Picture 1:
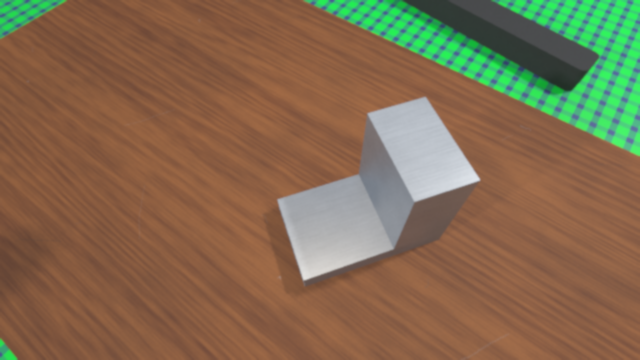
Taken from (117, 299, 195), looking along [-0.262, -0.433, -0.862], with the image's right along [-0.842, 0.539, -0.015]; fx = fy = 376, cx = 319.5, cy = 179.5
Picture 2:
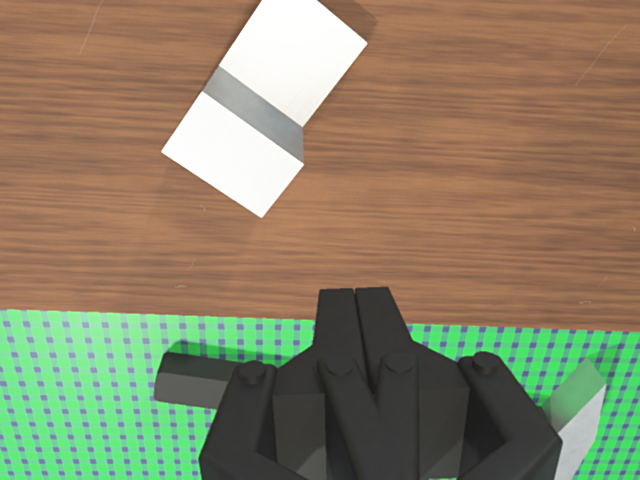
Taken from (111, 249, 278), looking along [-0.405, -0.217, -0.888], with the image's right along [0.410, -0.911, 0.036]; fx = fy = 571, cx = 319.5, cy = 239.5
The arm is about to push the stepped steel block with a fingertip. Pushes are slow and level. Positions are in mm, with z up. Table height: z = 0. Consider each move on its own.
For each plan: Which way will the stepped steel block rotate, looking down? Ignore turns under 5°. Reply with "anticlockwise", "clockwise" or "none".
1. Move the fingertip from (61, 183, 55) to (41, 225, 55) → clockwise
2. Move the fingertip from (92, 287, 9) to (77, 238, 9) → clockwise
